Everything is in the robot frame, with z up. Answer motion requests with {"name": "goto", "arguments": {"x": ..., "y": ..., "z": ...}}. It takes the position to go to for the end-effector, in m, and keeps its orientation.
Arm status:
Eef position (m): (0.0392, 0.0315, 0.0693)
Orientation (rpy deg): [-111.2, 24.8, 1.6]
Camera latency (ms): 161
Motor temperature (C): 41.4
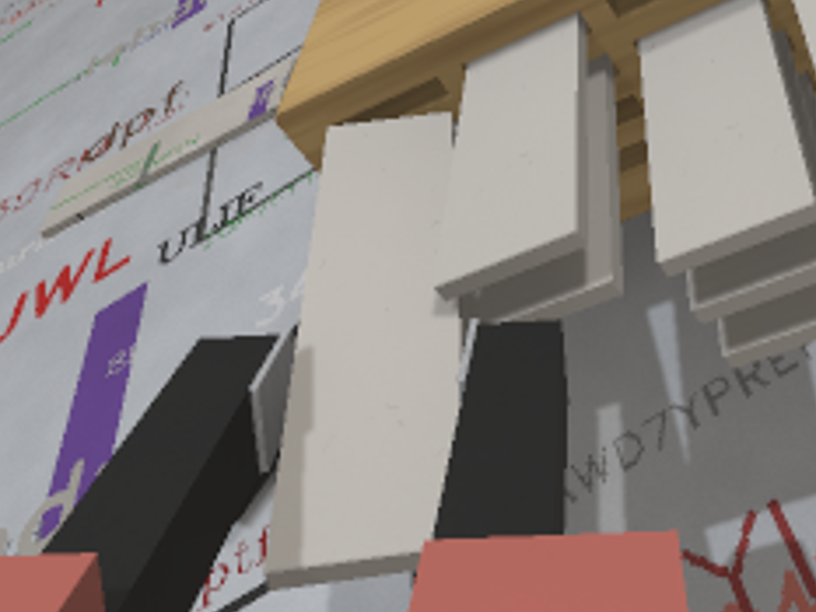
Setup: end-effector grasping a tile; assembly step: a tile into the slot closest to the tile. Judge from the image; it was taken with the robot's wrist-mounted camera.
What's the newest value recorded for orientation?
[-111.2, 24.8, 1.6]
